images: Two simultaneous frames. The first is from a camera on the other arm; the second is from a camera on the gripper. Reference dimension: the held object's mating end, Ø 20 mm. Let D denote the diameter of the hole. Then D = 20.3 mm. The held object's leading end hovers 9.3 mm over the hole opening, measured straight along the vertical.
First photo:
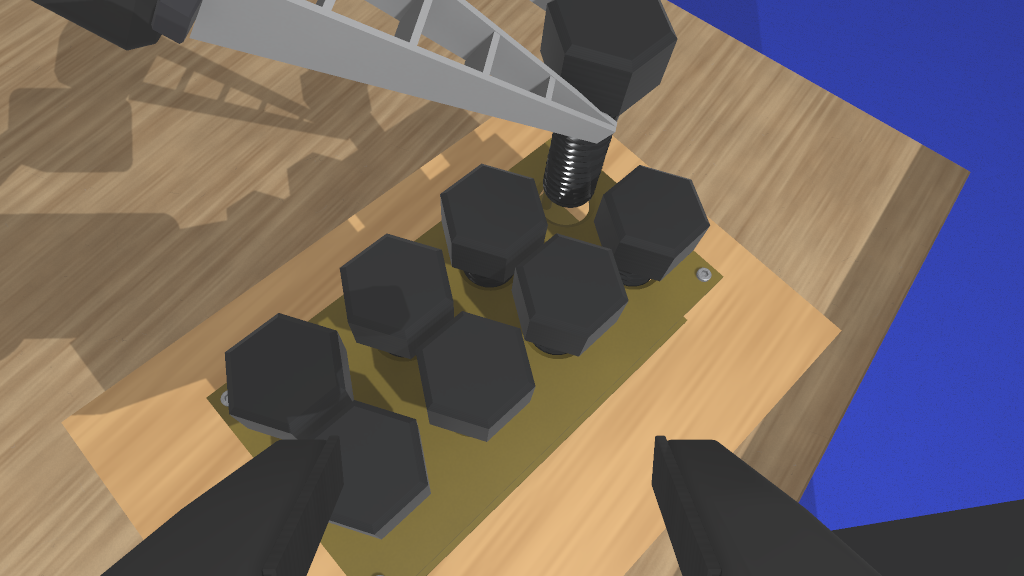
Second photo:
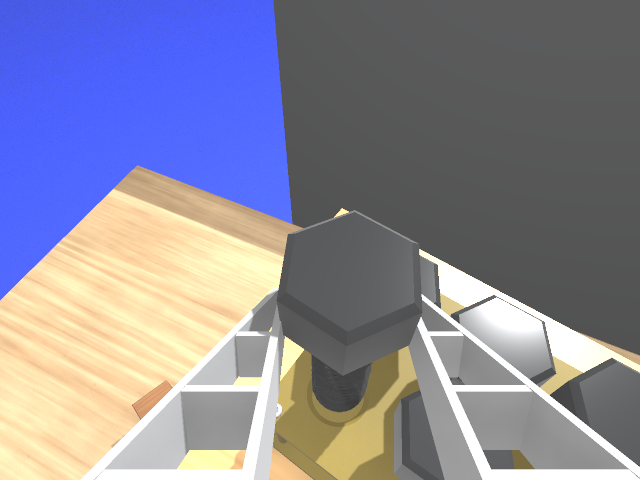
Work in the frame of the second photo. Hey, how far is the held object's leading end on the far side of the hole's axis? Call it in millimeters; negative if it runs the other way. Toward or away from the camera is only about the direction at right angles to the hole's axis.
0.0
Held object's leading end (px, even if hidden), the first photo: (568, 186)
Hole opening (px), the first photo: (564, 200)
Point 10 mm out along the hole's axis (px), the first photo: (568, 185)
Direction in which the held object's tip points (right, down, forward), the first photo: [-0.07, 0.41, 0.91]
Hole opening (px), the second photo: (338, 393)
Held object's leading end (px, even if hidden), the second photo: (338, 385)
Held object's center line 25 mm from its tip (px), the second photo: (341, 360)
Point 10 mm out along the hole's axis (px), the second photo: (338, 385)
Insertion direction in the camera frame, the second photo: [0.00, 0.59, 0.81]
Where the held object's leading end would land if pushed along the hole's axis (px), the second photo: (338, 393)
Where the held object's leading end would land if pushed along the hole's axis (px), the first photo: (564, 200)
